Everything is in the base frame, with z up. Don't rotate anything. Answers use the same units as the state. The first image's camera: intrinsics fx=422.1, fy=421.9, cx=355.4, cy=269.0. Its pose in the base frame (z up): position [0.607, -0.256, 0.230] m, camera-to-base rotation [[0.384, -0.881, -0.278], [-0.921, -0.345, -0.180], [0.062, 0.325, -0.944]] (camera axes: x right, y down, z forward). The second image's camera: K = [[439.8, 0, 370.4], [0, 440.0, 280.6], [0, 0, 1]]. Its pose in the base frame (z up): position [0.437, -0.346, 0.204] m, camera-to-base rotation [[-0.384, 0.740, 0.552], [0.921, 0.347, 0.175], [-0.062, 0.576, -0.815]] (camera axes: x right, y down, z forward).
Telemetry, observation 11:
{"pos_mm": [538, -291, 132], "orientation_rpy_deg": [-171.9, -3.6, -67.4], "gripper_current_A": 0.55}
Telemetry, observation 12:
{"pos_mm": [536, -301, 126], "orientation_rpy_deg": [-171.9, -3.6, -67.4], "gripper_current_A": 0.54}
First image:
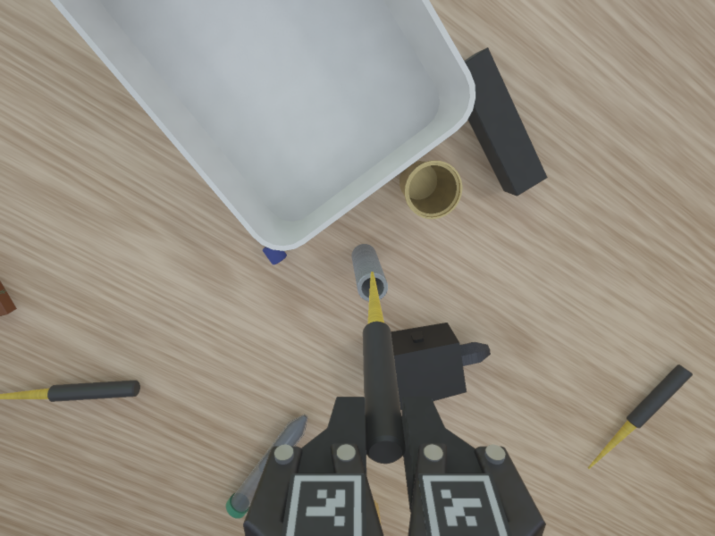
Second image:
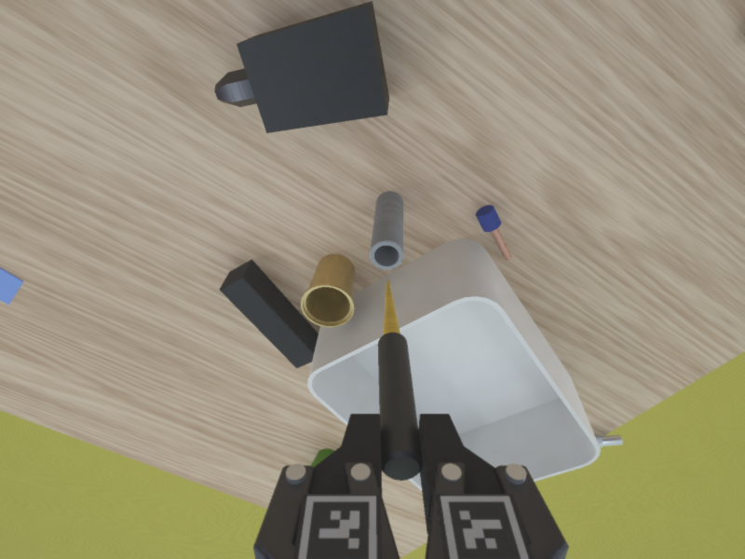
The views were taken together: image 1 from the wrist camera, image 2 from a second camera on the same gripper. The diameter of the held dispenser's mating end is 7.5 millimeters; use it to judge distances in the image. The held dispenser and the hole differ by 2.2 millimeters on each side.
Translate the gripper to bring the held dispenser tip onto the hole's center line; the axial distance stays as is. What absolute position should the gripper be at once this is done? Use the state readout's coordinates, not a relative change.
[527, -306, 126]
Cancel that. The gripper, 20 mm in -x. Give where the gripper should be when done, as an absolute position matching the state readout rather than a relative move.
[516, -301, 126]
